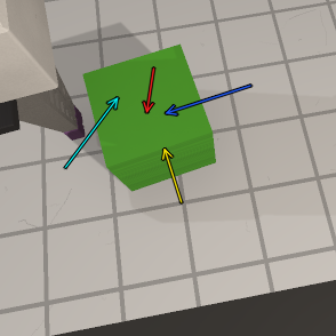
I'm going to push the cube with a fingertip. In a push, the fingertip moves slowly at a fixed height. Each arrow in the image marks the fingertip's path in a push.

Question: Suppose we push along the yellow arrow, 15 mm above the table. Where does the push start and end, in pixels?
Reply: From (181, 202) to (164, 149)

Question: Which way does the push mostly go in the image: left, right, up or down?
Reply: up

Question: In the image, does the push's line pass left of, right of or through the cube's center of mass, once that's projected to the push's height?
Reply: Through it

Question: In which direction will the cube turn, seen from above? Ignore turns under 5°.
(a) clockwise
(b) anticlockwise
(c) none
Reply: c
